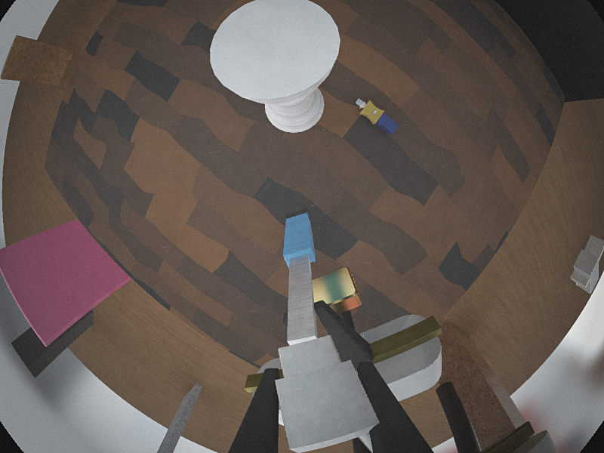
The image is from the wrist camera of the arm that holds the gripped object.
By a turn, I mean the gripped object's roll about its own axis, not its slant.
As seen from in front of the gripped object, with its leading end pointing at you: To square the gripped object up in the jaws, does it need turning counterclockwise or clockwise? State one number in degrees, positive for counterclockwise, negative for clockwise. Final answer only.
7
